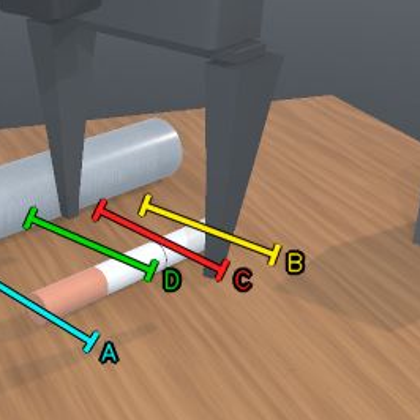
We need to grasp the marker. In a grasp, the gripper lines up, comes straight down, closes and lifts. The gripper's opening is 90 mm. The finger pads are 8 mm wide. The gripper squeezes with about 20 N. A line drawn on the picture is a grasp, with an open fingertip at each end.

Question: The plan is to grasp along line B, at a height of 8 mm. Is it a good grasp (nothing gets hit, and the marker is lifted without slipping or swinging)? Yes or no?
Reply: Yes
